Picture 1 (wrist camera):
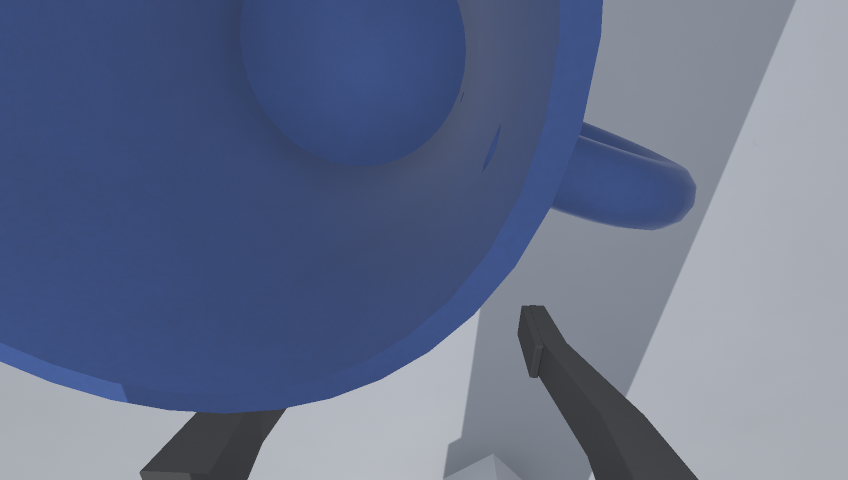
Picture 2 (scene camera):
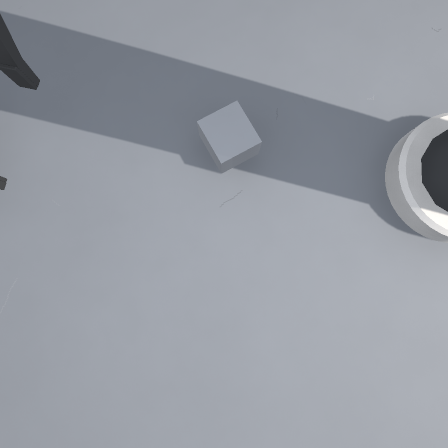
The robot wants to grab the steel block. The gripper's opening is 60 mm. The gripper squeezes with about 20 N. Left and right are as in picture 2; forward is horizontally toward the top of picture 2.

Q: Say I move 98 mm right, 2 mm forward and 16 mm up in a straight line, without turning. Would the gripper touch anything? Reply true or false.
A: false
